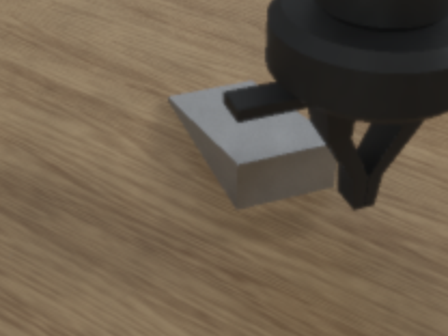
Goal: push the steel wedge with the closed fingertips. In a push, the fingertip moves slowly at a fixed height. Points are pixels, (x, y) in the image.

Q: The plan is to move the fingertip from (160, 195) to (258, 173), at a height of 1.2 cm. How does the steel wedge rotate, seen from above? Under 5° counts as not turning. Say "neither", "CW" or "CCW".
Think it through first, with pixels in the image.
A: In the image, it goes mostly right.
The center of mass is at (255, 140). Projected to the push's height, it's at (255, 134).
The push's line passes below the center of mass.
Pushing right, below the center of mass, turns it counterclockwise.
Answer: CCW
